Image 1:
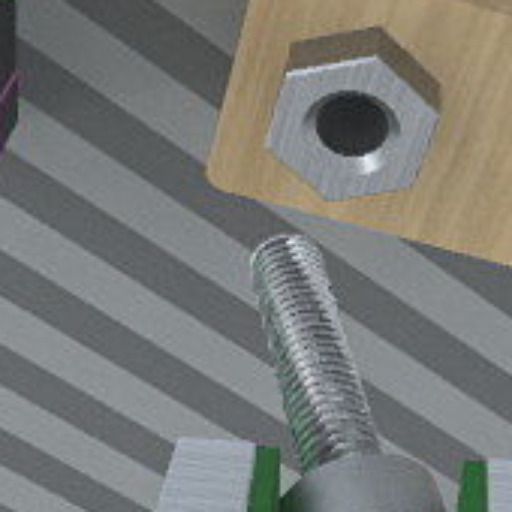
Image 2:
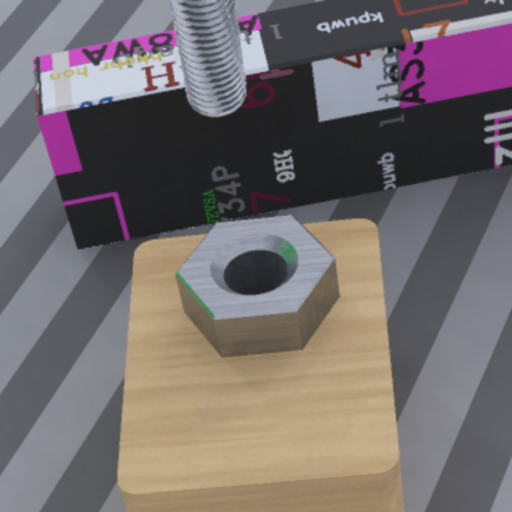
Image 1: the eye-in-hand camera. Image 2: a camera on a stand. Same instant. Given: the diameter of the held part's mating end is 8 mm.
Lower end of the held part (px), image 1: (284, 259)
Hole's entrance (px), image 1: (351, 133)
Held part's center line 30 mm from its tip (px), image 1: (341, 464)
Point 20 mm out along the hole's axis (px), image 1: (338, 228)
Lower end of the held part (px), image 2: (217, 93)
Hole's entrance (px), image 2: (254, 263)
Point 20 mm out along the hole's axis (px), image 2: (234, 154)
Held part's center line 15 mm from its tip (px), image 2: (205, 18)
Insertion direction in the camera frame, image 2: [0.13, 0.67, 0.73]
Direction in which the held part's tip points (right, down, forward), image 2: [0.08, 0.44, 0.90]
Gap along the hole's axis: 26 mm
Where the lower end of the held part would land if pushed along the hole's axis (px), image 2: (244, 239)
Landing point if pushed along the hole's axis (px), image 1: (307, 131)
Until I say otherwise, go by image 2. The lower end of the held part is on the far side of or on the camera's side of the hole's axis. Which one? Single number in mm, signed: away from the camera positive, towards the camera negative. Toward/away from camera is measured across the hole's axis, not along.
5
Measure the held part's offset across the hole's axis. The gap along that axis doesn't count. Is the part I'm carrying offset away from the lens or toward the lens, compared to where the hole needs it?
It's offset away from the lens.
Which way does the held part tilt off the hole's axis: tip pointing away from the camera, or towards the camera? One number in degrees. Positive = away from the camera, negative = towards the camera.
16
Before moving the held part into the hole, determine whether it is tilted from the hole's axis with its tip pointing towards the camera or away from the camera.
Away
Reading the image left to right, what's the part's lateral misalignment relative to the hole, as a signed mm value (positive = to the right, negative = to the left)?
-1 mm
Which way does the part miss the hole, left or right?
left
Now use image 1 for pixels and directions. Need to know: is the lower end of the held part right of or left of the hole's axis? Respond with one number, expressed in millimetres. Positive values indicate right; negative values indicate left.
-5
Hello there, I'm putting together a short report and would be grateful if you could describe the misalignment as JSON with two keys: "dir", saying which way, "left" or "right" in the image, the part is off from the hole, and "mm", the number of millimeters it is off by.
{"dir": "left", "mm": 5}
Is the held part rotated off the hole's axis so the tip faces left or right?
Left
